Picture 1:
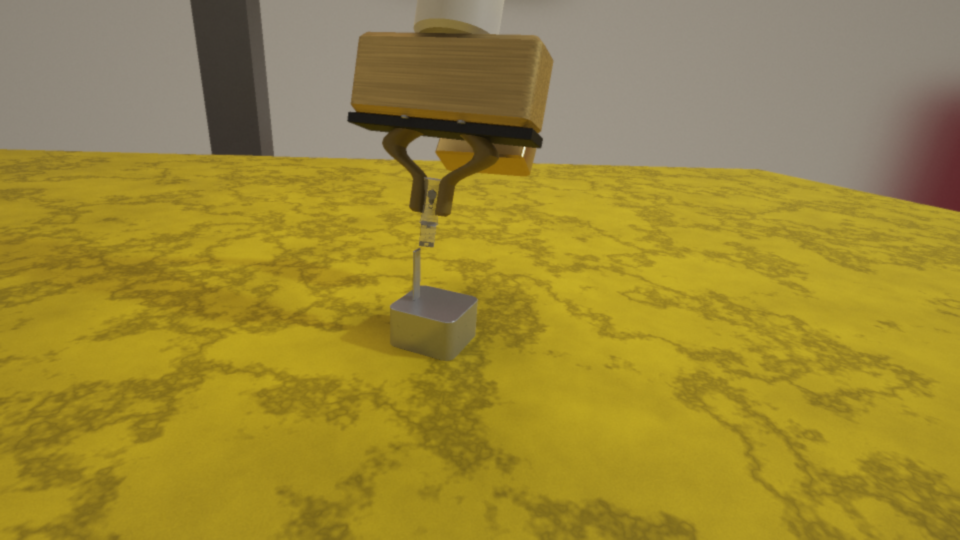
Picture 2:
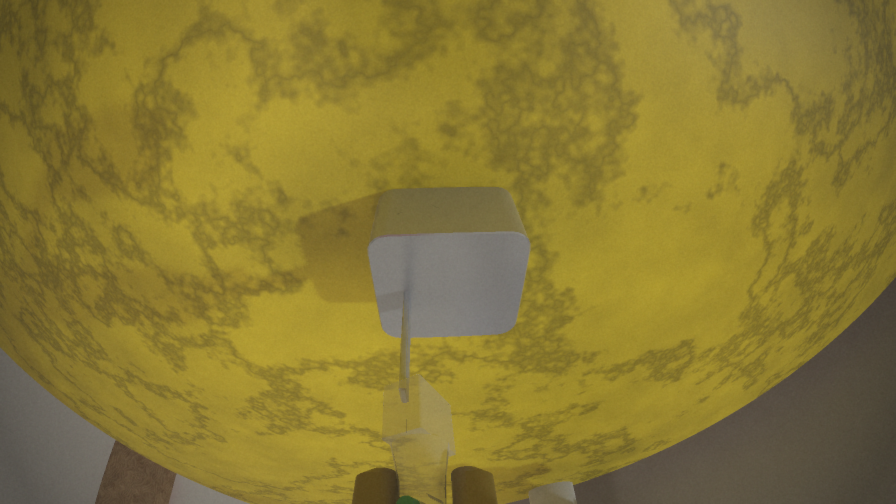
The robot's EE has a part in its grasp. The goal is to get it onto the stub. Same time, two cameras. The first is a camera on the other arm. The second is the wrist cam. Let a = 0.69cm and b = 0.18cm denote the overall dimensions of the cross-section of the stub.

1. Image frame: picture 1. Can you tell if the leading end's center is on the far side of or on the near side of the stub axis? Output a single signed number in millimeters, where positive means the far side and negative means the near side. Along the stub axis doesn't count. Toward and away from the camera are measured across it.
+3
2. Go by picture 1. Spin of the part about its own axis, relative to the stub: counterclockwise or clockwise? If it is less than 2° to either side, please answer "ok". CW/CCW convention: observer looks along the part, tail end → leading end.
counterclockwise
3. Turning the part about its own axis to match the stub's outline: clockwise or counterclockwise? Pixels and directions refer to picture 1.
clockwise
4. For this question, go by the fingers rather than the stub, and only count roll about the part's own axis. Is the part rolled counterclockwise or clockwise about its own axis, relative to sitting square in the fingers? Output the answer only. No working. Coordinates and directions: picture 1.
counterclockwise
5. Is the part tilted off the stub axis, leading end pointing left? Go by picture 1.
yes
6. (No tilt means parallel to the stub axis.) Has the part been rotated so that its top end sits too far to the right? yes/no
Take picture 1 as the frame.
yes
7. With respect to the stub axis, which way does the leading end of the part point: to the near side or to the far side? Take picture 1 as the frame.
near side
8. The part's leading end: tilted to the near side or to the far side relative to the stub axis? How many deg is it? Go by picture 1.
near side, 5°
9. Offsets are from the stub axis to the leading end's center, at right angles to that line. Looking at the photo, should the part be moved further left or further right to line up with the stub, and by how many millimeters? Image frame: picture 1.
Further left, 6 mm
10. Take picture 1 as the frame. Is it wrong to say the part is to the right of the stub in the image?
No
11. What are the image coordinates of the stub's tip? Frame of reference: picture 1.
(416, 249)
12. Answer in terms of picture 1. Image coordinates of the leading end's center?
(426, 244)
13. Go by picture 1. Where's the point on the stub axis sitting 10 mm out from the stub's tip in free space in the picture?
(417, 233)
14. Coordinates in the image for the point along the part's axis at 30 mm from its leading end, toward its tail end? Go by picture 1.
(432, 193)
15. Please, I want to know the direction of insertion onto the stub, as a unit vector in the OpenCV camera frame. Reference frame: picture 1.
[-0.06, 0.93, 0.36]
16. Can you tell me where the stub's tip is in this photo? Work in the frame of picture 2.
(403, 397)
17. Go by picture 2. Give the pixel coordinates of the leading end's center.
(418, 396)
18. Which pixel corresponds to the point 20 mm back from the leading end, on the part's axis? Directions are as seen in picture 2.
(421, 484)
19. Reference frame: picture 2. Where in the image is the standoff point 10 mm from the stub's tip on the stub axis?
(402, 437)
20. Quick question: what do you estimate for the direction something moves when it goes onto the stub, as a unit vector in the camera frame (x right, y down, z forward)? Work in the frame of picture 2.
[-0.05, -0.61, 0.79]
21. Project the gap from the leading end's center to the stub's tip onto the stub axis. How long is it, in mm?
3 mm
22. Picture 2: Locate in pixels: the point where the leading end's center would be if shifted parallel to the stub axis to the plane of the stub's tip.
(418, 386)
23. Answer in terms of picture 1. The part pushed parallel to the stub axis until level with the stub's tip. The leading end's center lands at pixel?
(426, 248)
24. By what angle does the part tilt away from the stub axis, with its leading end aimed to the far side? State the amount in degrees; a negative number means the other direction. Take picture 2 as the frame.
+7
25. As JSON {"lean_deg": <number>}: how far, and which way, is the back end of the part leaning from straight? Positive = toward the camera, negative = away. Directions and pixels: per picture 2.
{"lean_deg": 7}
